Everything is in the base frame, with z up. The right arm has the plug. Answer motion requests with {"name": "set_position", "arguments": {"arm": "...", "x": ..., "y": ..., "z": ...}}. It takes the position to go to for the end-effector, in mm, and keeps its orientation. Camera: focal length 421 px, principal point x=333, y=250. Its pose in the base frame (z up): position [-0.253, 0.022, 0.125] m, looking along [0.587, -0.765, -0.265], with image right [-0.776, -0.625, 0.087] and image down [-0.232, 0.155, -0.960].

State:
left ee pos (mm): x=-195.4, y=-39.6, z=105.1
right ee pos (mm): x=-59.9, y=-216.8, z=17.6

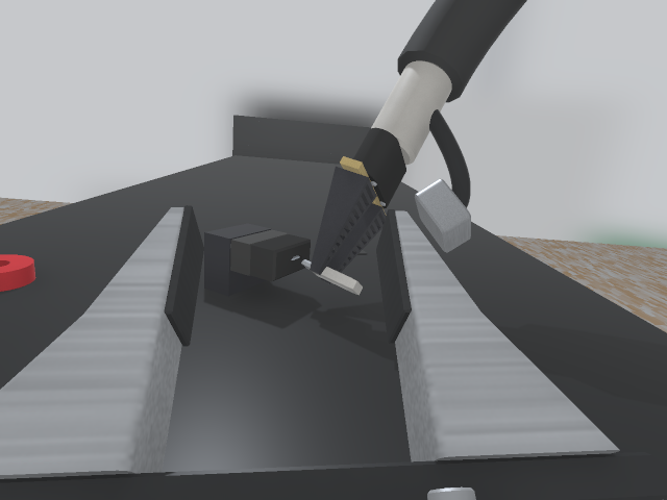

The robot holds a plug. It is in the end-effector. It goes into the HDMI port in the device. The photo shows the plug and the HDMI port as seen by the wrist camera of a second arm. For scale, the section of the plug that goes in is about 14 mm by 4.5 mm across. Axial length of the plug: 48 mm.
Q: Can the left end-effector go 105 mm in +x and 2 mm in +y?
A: {"name": "set_position", "arguments": {"arm": "left", "x": -90.4, "y": -37.6, "z": 105.1}}
